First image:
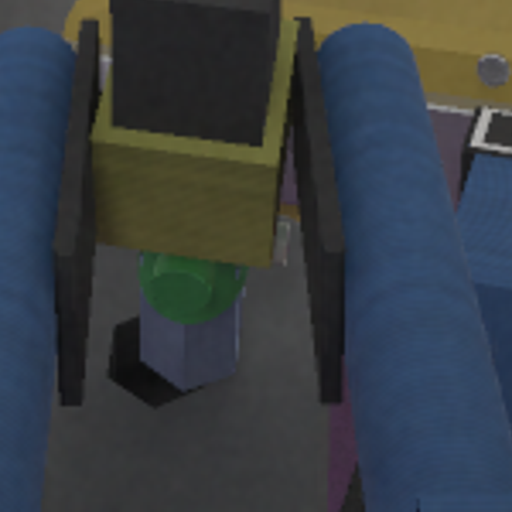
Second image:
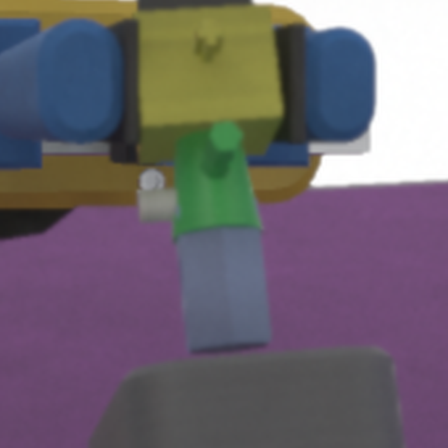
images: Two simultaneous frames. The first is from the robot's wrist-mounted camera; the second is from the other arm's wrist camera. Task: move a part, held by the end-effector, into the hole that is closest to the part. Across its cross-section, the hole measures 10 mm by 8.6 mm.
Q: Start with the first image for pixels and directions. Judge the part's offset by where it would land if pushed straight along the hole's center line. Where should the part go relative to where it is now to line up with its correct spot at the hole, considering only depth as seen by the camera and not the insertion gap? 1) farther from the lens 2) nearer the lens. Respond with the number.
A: 1
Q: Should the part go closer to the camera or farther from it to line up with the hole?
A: Farther
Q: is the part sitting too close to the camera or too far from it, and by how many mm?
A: too close to the camera, 1.1 mm
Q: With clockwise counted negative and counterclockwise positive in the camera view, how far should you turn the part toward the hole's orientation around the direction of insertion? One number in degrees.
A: +4°
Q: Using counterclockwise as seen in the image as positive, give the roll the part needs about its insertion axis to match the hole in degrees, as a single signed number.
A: 4
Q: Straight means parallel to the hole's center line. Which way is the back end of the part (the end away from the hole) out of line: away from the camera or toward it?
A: Away from the camera
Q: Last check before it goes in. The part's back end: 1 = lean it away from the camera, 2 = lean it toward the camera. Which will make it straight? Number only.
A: 2
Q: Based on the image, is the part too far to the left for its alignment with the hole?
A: No
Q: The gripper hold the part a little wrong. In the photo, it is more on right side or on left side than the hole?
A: Right side
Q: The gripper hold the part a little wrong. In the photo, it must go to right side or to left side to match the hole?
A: Left side
